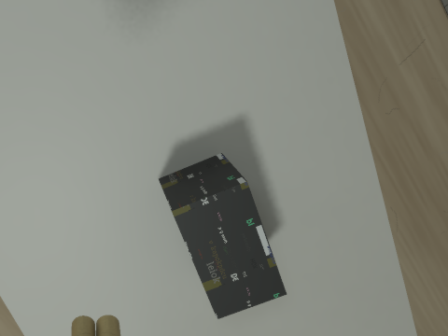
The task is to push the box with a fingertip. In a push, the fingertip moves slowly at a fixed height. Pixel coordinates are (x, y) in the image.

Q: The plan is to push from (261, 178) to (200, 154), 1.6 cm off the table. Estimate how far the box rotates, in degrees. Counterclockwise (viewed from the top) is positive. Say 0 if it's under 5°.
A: 23
